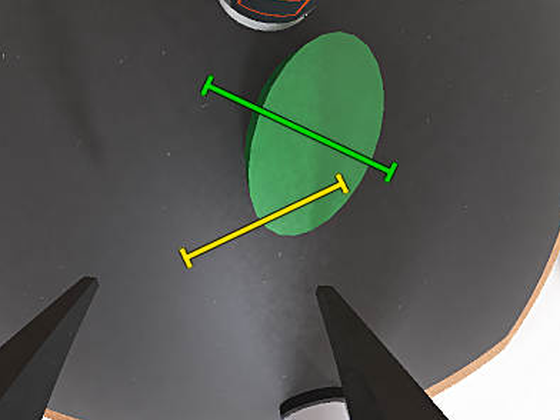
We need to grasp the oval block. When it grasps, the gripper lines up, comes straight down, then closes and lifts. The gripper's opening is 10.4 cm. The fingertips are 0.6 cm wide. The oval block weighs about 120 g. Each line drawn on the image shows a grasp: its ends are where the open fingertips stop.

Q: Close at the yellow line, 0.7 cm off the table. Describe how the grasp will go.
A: A finger catches its edge, and pushes it aside.
